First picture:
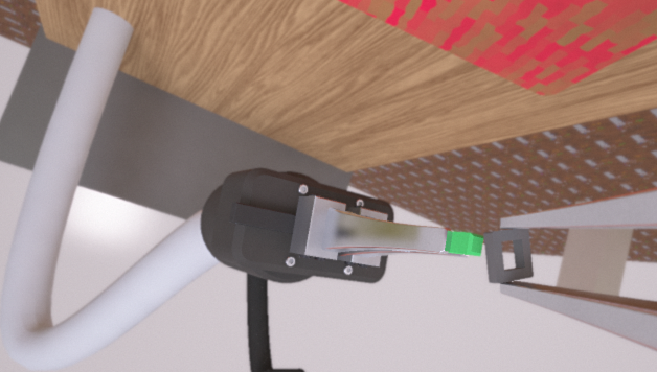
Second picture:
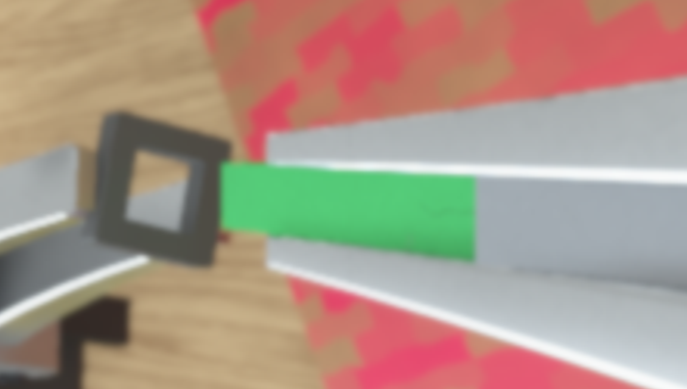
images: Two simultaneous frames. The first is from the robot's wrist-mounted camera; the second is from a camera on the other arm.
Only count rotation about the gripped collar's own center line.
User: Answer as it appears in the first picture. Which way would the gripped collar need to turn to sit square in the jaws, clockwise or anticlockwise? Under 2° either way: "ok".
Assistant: clockwise
